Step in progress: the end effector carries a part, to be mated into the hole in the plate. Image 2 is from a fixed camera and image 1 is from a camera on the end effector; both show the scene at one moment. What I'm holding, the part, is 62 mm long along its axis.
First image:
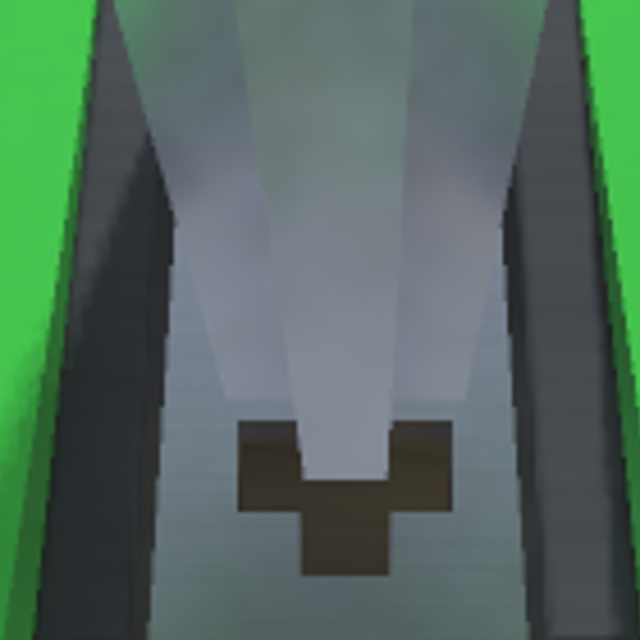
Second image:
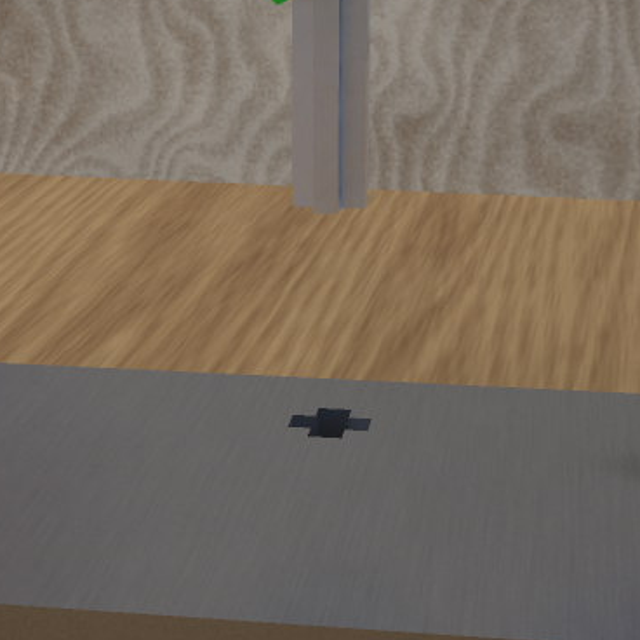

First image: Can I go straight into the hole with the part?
Yes. It's lined up and straight, so push it straight in.
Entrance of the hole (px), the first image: (345, 466)
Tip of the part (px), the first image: (345, 360)
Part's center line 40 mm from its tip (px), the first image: (333, 34)
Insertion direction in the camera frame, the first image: [0.00, 0.31, 0.95]
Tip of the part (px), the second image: (330, 204)
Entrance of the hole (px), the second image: (329, 422)
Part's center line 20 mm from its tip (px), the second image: (330, 26)
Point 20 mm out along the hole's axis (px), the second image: (330, 257)
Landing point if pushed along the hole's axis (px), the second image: (329, 422)
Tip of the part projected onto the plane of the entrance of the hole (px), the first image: (344, 466)
